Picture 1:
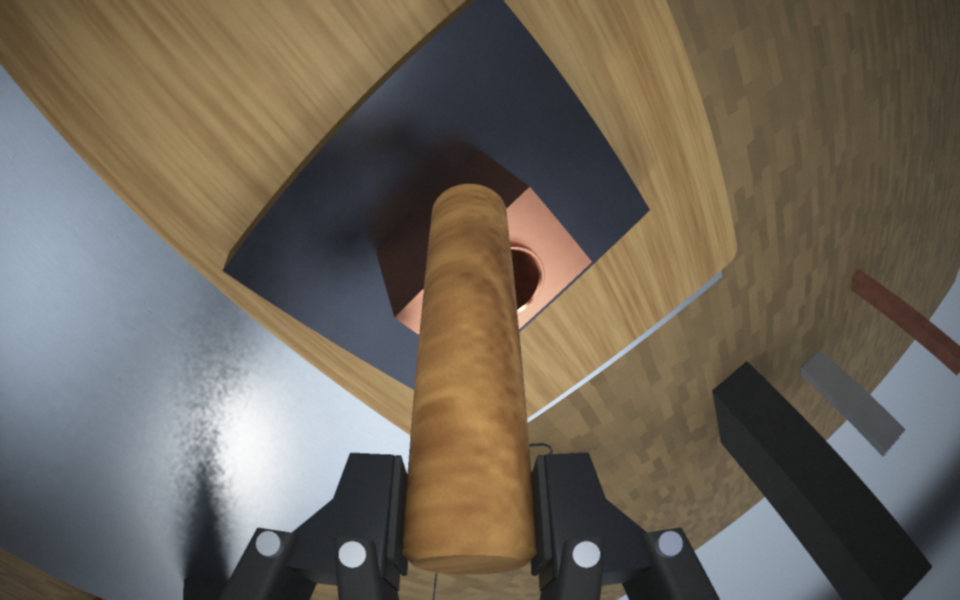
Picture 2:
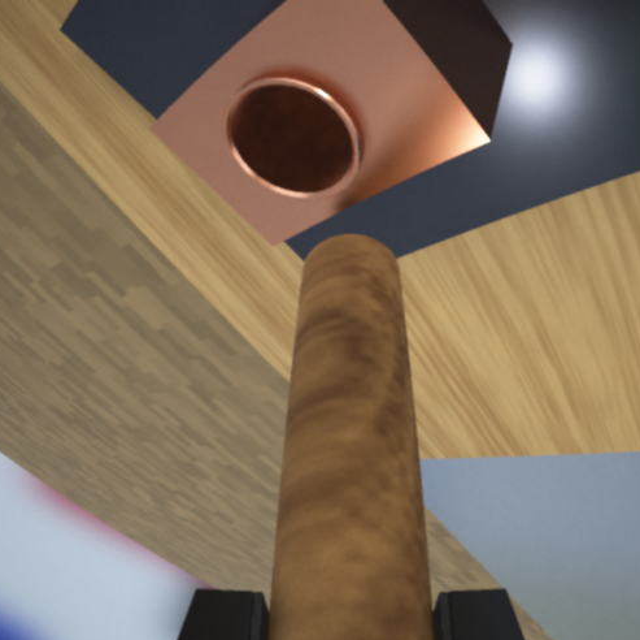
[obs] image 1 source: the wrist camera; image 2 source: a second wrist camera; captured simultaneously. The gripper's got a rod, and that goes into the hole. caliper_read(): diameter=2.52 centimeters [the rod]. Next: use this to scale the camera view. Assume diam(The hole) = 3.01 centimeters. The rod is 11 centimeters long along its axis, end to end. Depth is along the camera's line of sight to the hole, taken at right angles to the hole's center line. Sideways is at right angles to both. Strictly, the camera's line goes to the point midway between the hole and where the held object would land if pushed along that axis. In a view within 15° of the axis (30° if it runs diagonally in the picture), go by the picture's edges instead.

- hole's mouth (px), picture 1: x=505, y=285
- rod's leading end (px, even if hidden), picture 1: x=469, y=212
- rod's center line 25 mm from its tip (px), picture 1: x=469, y=260
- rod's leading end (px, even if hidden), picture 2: x=350, y=271
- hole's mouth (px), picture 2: x=288, y=143
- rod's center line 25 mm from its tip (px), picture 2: x=350, y=333
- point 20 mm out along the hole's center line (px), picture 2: x=252, y=195
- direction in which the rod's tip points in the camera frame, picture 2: [0.00, -0.72, 0.70]
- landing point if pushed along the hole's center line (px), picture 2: x=355, y=261
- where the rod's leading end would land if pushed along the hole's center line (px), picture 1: x=465, y=208

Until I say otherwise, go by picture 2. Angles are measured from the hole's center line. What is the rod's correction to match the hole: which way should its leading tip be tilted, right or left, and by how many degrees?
Right, 11 degrees

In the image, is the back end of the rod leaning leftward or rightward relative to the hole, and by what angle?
Rightward, 11°

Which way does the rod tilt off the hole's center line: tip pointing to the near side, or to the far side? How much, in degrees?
far side, 18 degrees

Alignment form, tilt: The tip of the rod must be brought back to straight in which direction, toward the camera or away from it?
The tip must be brought back 18° toward the camera.

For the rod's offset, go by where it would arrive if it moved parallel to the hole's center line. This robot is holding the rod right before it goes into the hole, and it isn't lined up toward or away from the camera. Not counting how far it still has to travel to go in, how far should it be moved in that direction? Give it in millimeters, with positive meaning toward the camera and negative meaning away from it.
+25 mm

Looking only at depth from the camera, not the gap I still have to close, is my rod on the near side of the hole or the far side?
It's on the far side.
